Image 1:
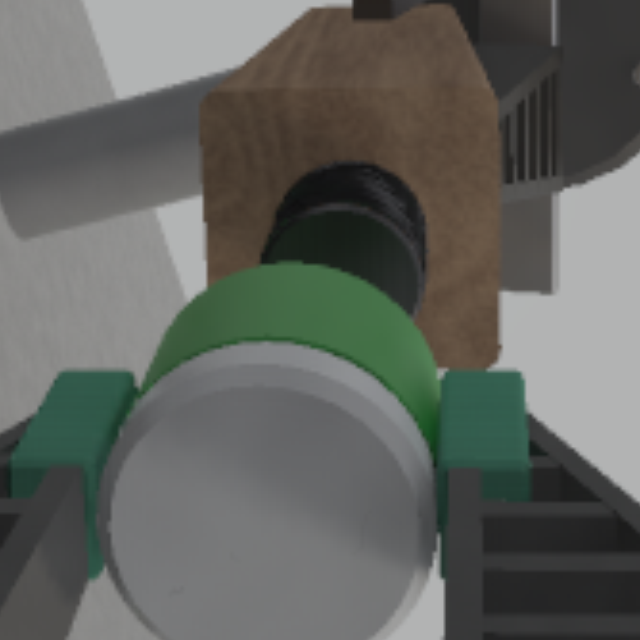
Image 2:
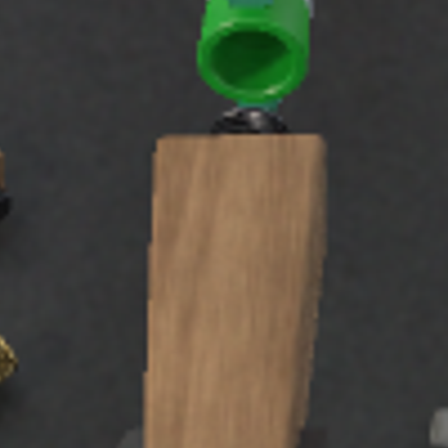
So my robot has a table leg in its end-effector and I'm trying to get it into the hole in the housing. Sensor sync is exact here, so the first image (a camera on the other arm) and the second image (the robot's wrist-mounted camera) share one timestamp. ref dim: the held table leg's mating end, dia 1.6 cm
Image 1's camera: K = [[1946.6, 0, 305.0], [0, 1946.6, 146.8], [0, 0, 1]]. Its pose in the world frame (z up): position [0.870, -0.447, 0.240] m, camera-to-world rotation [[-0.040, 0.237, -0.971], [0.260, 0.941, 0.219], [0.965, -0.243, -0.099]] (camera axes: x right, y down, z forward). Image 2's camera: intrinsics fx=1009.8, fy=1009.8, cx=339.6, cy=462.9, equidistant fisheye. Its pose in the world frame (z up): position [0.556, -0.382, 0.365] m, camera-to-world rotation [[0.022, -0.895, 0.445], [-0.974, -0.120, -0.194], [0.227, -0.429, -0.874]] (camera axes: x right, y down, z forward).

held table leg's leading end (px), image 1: (340, 285)
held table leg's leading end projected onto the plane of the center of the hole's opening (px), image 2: (258, 55)
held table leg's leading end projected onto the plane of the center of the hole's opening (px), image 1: (320, 385)
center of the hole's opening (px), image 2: (252, 63)

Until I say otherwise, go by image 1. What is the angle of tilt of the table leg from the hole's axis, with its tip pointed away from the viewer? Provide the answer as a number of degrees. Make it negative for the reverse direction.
1

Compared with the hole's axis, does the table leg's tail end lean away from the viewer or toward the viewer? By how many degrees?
toward, 1°
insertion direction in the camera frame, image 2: [0.01, -0.88, 0.48]
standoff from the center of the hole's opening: 25 mm
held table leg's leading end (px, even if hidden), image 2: (249, 134)
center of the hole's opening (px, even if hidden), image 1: (294, 401)

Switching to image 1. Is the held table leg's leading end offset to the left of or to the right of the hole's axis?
right

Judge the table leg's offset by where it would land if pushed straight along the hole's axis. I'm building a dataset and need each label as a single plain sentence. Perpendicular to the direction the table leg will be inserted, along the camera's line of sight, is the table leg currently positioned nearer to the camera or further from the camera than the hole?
It is positioned nearer to the camera.

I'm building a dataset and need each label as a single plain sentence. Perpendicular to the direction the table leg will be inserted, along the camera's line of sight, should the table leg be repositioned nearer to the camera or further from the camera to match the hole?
It should be repositioned further from the camera.
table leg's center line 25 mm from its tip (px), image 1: (356, 207)
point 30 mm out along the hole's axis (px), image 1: (322, 284)
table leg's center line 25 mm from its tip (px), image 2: (241, 227)
